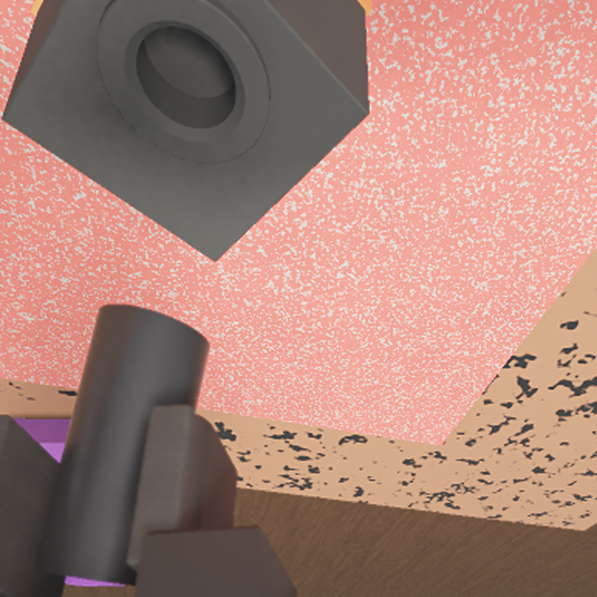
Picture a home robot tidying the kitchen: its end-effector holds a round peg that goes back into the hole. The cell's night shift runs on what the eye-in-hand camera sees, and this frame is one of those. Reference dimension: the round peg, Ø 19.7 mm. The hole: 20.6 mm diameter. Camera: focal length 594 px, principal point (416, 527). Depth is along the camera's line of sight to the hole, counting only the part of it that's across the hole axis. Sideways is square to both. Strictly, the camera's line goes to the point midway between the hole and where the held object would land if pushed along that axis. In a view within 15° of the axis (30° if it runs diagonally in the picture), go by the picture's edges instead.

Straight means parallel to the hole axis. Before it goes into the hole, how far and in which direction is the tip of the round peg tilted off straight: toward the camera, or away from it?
20° toward the camera
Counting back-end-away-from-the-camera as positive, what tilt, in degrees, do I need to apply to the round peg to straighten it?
-20 degrees
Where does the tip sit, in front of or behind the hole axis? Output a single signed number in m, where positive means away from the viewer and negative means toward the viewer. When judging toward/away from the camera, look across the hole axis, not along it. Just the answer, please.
0.007
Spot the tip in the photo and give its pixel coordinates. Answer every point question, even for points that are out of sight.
(156, 331)
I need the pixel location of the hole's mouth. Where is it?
(186, 86)
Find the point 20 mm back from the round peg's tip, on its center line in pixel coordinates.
(131, 433)
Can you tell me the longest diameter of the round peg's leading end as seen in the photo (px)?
118 px
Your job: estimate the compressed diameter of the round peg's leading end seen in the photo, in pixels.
35 px
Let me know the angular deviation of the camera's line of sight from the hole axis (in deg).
33°
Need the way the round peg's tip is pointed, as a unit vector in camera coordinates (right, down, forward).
[0.17, -0.98, 0.13]
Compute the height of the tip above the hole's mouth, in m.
0.062 m
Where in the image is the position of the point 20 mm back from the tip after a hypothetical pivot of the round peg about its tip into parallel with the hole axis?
(143, 421)
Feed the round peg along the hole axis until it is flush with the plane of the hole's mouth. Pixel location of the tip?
(187, 119)
